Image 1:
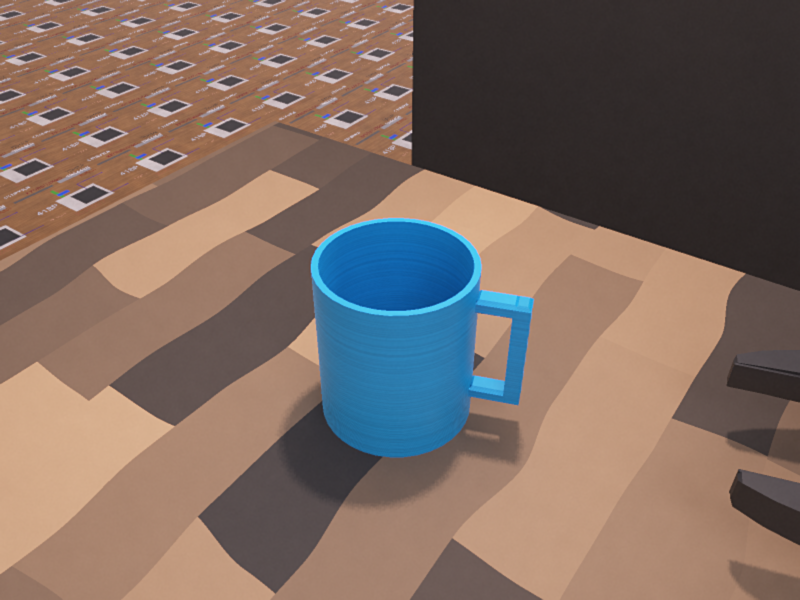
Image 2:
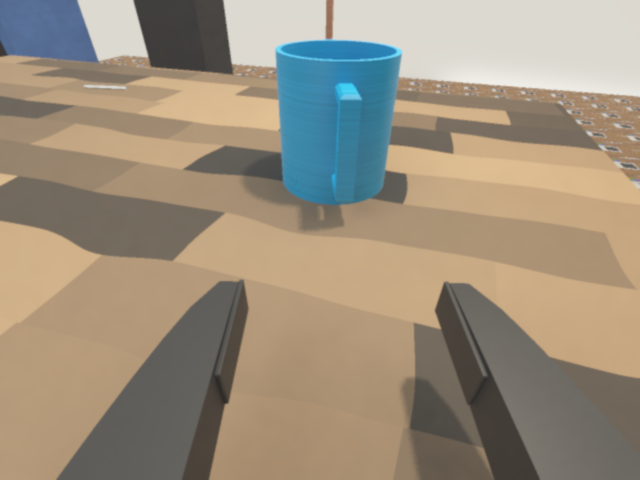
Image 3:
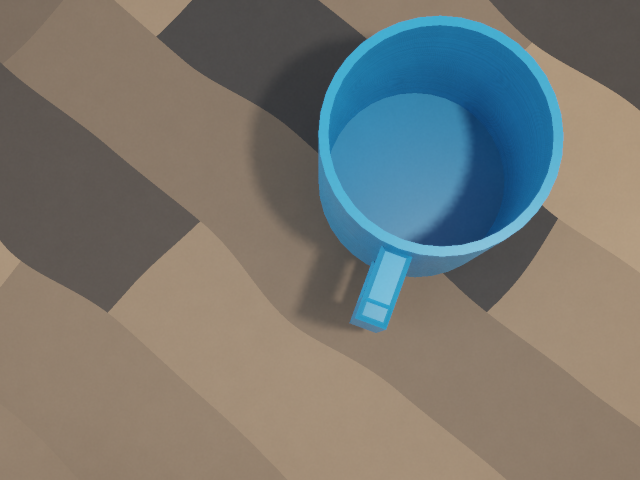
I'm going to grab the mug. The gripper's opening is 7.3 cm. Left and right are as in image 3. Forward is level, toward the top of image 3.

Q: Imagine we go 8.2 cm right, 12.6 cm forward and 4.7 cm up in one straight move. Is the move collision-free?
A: No.
